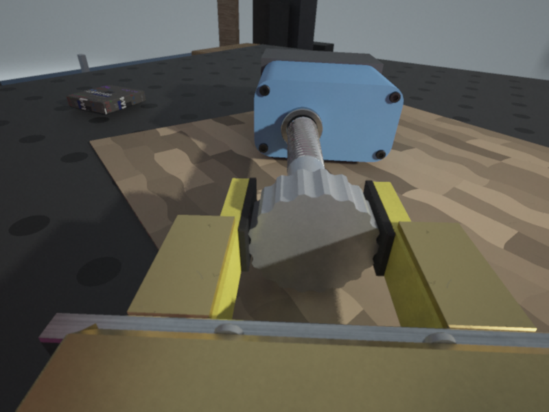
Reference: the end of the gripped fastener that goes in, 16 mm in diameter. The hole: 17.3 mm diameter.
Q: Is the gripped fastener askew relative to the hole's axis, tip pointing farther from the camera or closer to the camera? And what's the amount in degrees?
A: 1° closer
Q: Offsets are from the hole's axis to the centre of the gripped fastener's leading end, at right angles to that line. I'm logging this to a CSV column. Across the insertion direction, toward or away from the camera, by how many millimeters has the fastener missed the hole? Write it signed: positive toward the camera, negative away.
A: 2
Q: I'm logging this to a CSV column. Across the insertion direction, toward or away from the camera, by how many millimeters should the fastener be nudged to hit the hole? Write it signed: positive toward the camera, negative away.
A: -2
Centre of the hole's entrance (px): (301, 130)
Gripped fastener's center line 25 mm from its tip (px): (304, 151)
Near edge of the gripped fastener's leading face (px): (301, 117)
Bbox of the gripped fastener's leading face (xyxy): [289, 117, 316, 143]
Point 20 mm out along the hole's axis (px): (302, 144)
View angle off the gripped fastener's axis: 22°
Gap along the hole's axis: 6 mm
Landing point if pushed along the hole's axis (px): (302, 127)
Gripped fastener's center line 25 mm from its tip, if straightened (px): (304, 150)
